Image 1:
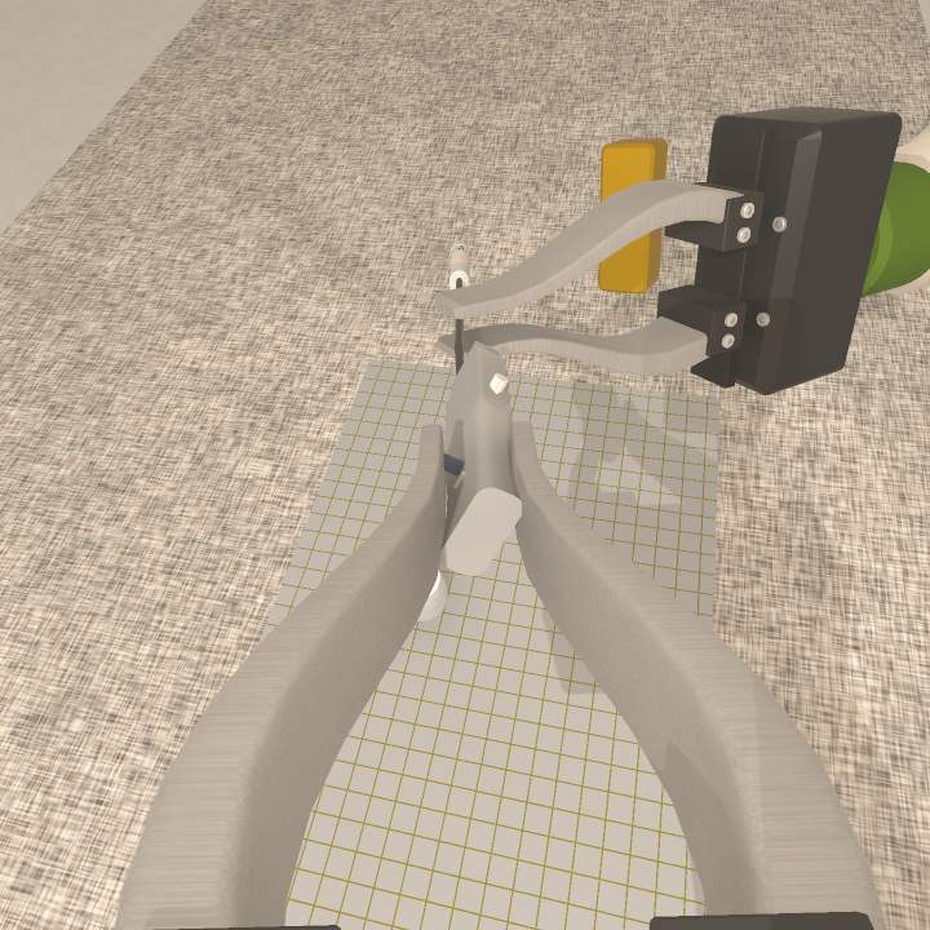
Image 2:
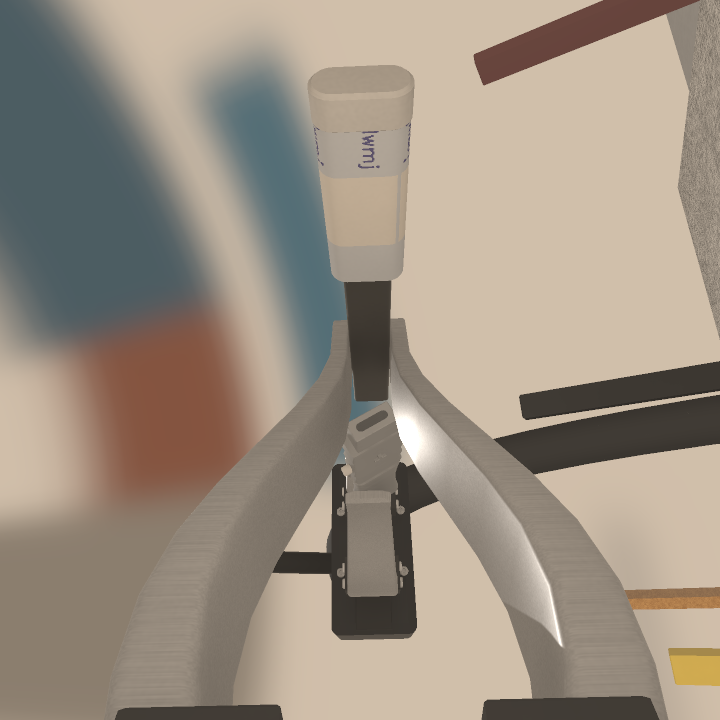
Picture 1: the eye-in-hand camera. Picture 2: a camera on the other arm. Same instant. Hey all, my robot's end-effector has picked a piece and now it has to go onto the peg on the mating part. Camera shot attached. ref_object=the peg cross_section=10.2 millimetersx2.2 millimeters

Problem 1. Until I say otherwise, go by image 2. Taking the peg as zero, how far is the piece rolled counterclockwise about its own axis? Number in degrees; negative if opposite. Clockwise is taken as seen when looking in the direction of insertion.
-29.2
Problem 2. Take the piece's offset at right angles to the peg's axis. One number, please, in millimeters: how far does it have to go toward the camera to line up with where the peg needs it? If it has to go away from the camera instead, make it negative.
-4.2 mm
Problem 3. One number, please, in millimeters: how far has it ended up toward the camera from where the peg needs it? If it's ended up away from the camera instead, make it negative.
+4.2 mm
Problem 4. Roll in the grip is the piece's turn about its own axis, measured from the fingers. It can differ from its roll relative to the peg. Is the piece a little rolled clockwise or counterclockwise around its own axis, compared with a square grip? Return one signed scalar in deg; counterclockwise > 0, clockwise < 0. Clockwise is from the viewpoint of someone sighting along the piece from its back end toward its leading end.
-29.2
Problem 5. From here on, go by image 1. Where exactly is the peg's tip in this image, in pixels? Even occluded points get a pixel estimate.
[459, 359]
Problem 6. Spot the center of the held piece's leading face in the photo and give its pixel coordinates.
[474, 369]
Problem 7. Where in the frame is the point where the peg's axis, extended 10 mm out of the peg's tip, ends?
[459, 373]
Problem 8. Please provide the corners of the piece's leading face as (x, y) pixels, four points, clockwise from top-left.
[475, 339], [499, 351], [473, 397], [450, 386]
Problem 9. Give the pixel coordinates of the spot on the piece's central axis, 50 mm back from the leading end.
[478, 464]
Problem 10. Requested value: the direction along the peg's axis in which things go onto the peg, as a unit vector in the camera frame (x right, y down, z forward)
[0.00, -0.51, 0.86]
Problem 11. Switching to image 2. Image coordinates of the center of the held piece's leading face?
[372, 420]
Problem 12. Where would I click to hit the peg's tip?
[371, 397]
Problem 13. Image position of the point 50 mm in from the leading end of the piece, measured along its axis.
[374, 472]
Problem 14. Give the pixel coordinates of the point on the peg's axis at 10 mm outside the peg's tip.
[371, 411]
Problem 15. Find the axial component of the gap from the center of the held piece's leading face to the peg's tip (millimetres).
7.7 mm
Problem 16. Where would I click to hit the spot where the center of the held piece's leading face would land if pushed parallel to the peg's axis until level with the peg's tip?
[371, 410]
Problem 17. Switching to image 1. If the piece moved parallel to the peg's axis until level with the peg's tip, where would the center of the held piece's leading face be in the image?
[474, 358]
